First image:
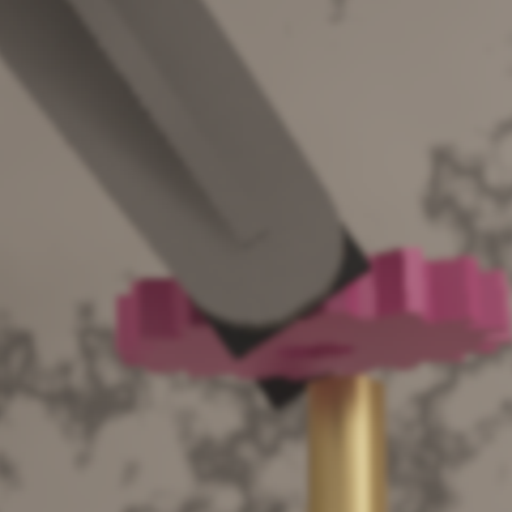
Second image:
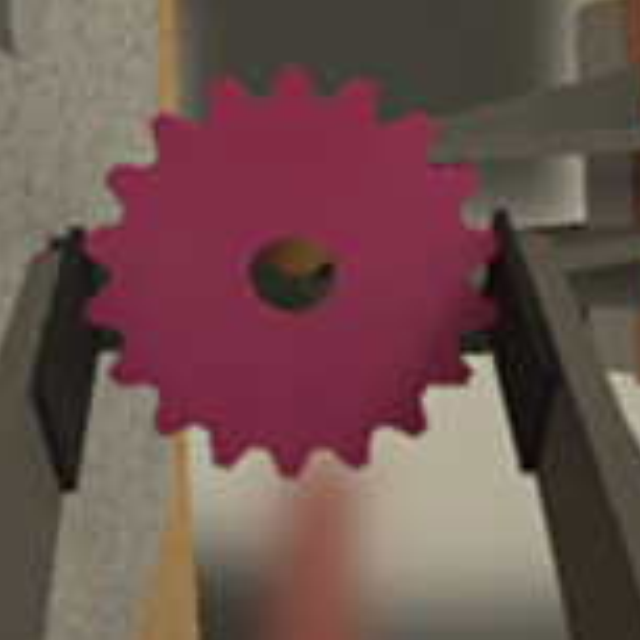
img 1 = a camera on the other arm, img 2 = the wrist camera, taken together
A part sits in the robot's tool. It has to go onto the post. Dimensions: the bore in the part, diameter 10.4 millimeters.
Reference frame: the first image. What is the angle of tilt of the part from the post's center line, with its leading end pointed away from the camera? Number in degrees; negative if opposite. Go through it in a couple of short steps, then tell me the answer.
Leading end at [315, 351]
10 mm back along its center line: [311, 274]
If it were straight, that would be at [315, 279]
The difference has a component of 5.7 px toward the camera
At about 3.14 px/mm, that's 5.7 / 3.14 = 1.8 mm
Its rear end leans asin(1.8 / 10) = 10° that way, so its leading end points away from the camera
=> 10
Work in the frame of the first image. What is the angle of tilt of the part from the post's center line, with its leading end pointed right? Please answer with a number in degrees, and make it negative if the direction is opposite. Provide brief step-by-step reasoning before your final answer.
Leading end at [315, 351]
10 mm back along its center line: [311, 274]
If it were straight, that would be at [315, 279]
The difference has a component of 4.1 px left
At about 7.8 px/mm, that's 4.1 / 7.8 = 0.5 mm
Its rear end leans asin(0.5 / 10) = 3° that way, so its leading end points right
=> 3
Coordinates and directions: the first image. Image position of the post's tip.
[346, 387]
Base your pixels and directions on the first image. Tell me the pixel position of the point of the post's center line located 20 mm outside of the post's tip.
[346, 242]
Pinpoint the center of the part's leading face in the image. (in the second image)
[290, 271]
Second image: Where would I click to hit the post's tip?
[296, 236]
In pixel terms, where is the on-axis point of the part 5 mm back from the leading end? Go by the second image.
[291, 277]
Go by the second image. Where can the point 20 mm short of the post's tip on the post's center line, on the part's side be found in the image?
[265, 250]
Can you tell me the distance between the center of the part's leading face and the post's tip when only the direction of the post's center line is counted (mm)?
4.8
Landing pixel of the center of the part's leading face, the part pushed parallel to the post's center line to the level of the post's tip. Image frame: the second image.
[297, 267]
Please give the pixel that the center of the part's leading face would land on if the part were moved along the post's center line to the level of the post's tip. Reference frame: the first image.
[314, 387]
